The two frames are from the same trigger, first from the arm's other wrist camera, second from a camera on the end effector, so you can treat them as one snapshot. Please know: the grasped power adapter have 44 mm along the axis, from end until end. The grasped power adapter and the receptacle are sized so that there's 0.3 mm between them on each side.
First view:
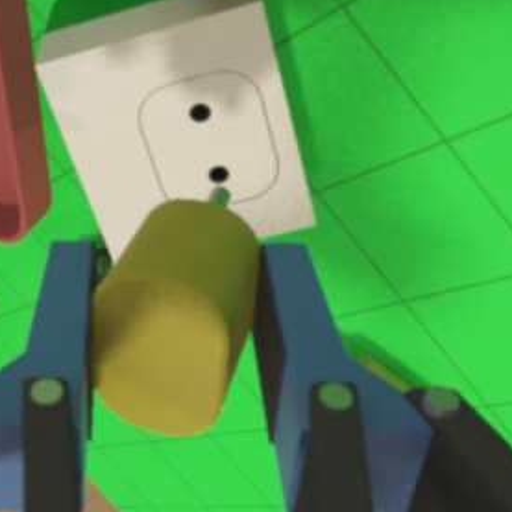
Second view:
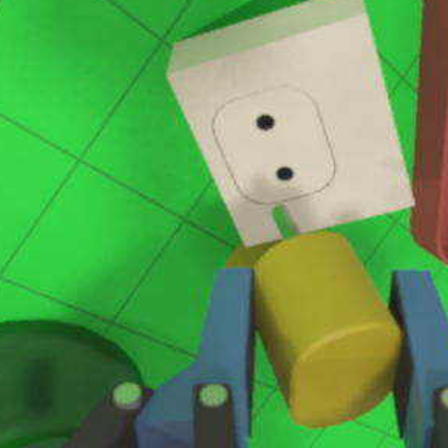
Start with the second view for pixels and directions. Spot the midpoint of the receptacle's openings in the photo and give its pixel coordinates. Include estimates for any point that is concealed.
x=275, y=149
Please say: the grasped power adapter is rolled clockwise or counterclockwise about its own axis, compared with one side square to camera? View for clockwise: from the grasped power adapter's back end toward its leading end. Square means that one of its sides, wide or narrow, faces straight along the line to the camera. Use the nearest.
Clockwise
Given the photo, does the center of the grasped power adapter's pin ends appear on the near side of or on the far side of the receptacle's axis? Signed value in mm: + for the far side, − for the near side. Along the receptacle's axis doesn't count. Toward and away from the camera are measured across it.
0.7
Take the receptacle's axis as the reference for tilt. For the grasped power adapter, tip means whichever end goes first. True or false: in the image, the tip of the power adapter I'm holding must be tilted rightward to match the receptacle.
True
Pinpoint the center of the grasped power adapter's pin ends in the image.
x=278, y=237
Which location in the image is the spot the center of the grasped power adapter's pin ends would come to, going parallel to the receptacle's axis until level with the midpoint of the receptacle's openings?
x=277, y=150
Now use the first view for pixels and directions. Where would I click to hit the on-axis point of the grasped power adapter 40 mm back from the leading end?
x=162, y=345
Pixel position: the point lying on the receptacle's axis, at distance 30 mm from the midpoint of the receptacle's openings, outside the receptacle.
x=217, y=210
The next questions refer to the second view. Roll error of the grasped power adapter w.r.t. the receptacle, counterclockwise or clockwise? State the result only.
Clockwise
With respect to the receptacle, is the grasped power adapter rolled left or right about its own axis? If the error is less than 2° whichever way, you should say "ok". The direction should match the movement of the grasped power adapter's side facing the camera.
Right
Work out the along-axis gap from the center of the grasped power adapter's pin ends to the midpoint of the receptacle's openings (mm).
39.6 mm
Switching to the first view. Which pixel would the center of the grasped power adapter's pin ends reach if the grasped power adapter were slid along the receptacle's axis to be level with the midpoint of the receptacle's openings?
x=207, y=142
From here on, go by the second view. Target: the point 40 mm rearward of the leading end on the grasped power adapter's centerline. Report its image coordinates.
x=339, y=365
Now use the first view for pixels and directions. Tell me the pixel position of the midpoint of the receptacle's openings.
x=209, y=144
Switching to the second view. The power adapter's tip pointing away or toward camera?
toward
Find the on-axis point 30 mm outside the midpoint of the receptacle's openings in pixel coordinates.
x=275, y=212
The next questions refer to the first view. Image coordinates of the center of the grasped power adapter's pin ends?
x=218, y=232
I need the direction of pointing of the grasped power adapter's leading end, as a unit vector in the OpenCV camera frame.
[0.36, -0.42, 0.83]
